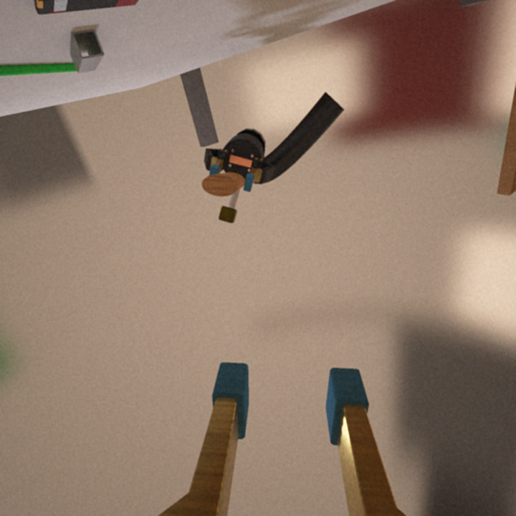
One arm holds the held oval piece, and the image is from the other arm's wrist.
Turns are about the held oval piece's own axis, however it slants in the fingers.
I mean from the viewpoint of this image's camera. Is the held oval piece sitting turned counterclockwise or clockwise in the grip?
Counterclockwise
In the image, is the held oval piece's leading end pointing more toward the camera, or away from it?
Toward
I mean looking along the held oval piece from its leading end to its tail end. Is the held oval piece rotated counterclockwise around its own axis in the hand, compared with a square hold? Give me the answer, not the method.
Yes
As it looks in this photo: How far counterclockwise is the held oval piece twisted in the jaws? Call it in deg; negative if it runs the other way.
+9
